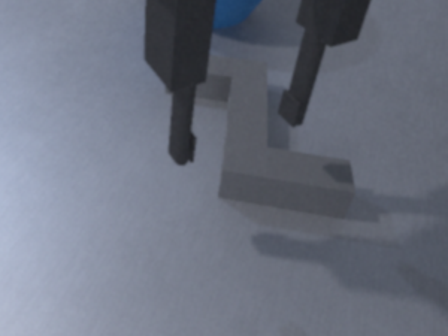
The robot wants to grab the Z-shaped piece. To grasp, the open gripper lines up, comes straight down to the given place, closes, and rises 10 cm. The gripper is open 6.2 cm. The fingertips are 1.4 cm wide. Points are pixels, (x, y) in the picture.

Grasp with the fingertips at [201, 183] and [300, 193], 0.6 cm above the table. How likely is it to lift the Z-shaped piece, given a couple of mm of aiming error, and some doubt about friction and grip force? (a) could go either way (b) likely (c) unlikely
c
